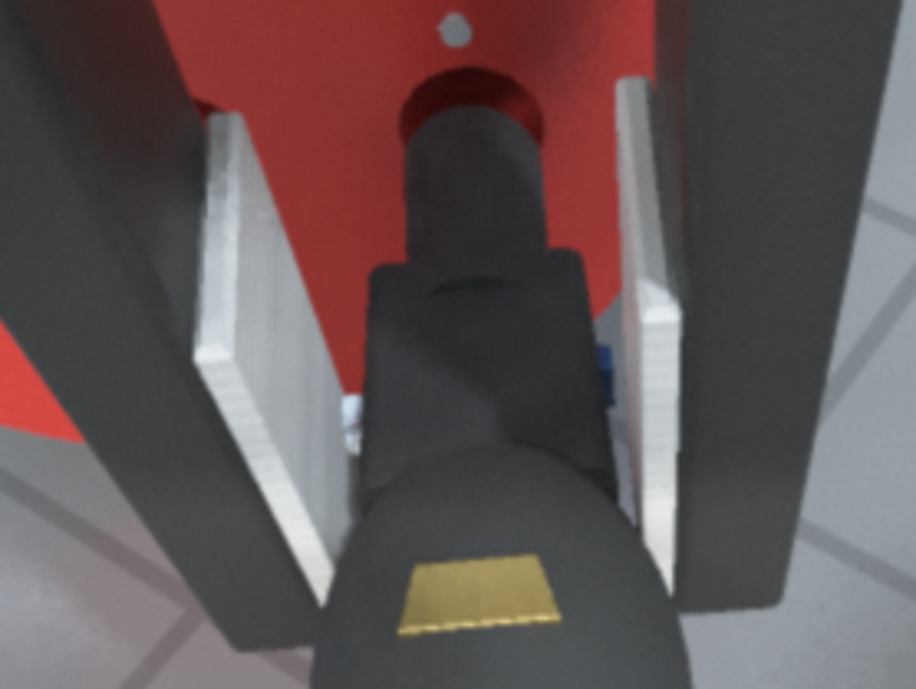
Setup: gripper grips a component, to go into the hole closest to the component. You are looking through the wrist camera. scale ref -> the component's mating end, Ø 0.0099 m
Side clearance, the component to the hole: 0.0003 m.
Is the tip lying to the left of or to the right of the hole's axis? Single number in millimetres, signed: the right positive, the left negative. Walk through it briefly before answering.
Tip at [473, 163], hole at [472, 132]
Gap along the axis ≈ 3.0 mm
Pushed straight in, it lands at [471, 132]
Its miss has a component of 1.2 px to the left
Scale that way ≈ 13.78 px/mm
Offset = 1.2 / 13.78 = 0.1 mm
Answer: -0.1
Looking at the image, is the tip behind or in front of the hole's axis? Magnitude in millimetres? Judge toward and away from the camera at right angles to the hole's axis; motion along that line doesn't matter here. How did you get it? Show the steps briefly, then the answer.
Tip at [473, 163], hole at [472, 132]
Gap along the axis ≈ 3.0 mm
Pushed straight in, it lands at [471, 132]
Its miss has a component of 0.5 px toward the viewer
Scale that way ≈ 11.71 px/mm
Offset = 0.5 / 11.71 = 0.0 mm
Answer: 0.0 mm
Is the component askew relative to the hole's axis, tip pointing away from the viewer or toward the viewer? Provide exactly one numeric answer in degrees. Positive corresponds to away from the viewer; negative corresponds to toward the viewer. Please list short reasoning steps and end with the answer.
If it were straight, the component would be seen about 42° from end-on
It's seen about 42° from end-on
Its tail end leans 42 - 42 = 0°
Answer: 0
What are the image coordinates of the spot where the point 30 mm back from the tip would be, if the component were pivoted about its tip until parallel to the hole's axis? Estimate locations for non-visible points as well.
[490, 521]
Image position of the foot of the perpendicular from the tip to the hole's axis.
[474, 164]
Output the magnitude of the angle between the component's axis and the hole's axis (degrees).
0°
